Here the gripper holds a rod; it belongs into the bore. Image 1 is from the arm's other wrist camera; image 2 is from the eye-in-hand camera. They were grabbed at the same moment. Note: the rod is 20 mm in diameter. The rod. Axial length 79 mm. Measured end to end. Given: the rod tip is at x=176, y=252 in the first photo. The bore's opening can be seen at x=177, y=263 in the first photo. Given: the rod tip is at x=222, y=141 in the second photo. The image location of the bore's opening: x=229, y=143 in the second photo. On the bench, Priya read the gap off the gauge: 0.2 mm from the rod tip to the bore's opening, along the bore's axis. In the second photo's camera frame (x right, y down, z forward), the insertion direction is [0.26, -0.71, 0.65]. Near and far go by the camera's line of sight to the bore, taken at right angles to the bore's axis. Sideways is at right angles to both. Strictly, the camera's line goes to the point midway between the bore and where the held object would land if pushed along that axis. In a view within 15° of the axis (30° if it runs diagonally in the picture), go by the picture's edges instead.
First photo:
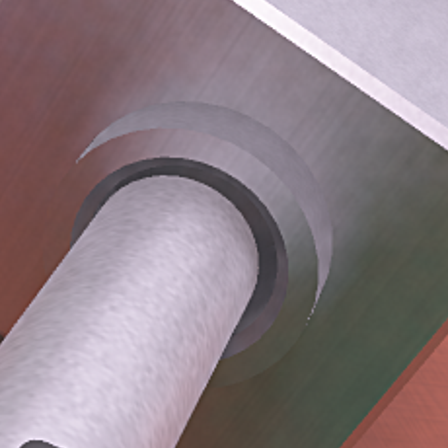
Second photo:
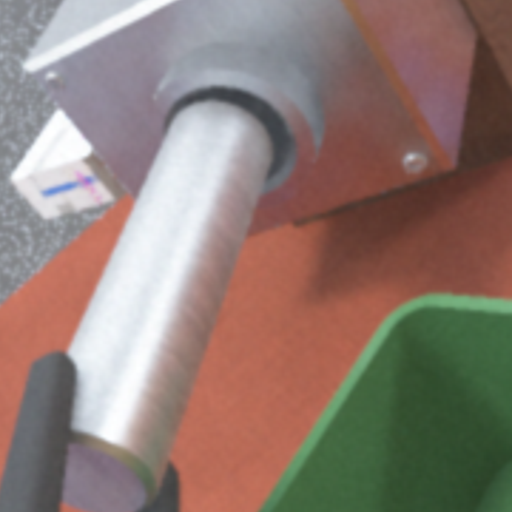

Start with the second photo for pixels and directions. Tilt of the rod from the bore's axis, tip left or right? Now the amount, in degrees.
0 degrees

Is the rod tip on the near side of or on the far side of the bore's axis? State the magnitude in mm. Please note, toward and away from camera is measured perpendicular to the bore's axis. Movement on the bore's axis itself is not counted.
0 mm

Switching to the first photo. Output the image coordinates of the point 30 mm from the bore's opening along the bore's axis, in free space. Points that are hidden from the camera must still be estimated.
x=105, y=381

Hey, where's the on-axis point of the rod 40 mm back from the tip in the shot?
x=75, y=416

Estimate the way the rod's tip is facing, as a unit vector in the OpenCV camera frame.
[0.27, -0.46, 0.85]

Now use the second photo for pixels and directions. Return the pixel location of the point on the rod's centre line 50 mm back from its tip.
x=146, y=333

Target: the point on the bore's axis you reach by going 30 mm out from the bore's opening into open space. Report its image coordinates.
x=187, y=250

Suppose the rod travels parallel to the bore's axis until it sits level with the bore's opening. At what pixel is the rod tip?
x=222, y=140

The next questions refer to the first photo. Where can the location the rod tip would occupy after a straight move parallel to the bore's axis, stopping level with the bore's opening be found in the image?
x=176, y=251
